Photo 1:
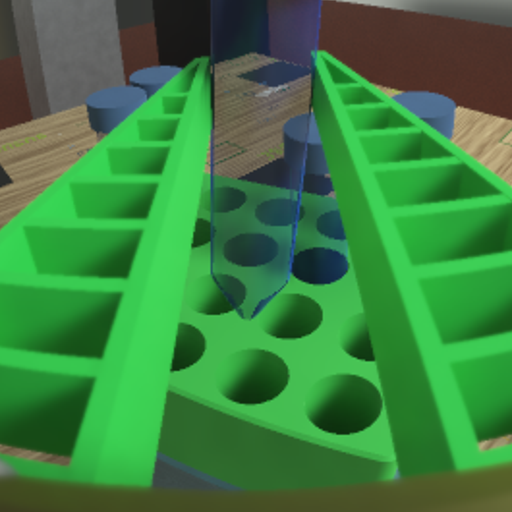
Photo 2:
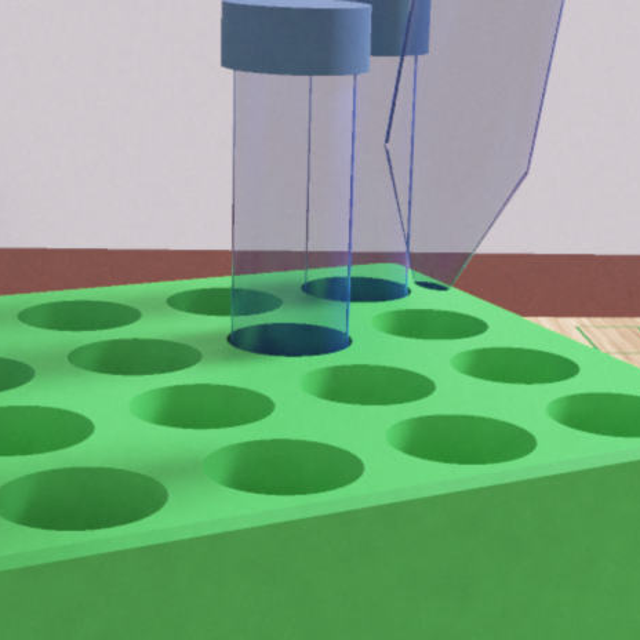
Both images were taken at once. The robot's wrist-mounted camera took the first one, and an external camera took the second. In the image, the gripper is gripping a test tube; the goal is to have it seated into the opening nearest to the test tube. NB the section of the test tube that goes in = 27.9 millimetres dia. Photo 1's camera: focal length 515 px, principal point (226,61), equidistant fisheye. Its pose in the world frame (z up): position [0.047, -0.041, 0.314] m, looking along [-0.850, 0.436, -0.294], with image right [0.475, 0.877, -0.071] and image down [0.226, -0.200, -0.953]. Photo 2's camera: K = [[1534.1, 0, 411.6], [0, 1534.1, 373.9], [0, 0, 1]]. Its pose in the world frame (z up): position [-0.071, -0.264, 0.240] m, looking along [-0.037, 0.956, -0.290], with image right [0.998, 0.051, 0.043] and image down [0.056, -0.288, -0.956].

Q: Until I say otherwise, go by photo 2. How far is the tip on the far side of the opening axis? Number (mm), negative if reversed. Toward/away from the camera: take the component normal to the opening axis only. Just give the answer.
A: 4
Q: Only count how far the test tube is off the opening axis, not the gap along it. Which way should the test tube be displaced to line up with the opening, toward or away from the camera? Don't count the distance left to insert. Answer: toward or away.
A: toward
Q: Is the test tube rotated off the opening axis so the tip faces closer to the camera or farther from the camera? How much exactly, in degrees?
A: closer, 1°
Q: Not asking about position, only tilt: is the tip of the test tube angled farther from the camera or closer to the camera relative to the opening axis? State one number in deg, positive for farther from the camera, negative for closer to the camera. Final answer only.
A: -1
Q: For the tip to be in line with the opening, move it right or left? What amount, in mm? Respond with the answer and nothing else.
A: right, 7 mm
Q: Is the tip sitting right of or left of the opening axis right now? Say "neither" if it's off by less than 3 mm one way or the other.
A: left
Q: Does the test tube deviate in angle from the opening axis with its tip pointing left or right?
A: left
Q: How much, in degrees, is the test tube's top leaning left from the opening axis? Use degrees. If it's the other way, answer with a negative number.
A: -8
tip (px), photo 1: (247,312)
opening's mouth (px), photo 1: (251,375)
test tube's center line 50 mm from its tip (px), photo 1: (254,215)
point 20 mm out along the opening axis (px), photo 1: (249,344)
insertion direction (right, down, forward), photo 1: [0.07, 0.95, 0.29]
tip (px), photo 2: (431,286)
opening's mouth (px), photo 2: (460,438)
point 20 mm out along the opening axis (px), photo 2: (466,340)
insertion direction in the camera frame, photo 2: [-0.04, 0.96, 0.29]
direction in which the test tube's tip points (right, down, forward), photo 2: [-0.19, 0.95, 0.27]
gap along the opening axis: 29 mm
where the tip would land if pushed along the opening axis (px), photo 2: (424,430)
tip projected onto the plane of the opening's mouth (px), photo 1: (250,360)
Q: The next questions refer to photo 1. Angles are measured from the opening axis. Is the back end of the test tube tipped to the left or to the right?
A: right
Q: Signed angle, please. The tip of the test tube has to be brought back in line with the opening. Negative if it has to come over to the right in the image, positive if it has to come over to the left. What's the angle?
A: -5°
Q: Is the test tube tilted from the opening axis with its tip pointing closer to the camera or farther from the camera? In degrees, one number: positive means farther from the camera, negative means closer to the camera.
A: 7
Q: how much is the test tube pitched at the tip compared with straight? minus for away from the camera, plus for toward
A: -7°
